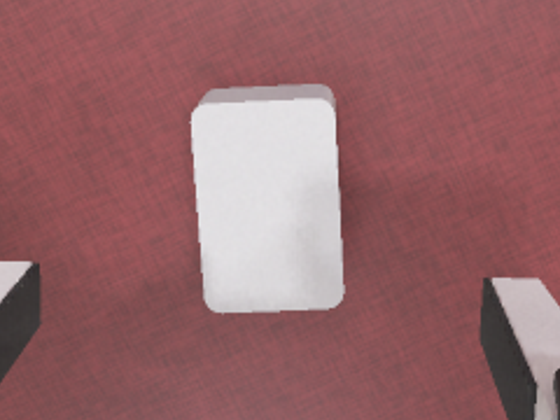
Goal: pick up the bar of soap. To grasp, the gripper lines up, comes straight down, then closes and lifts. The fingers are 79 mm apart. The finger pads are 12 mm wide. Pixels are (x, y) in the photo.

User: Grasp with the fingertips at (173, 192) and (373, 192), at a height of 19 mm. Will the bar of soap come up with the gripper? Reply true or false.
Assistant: true
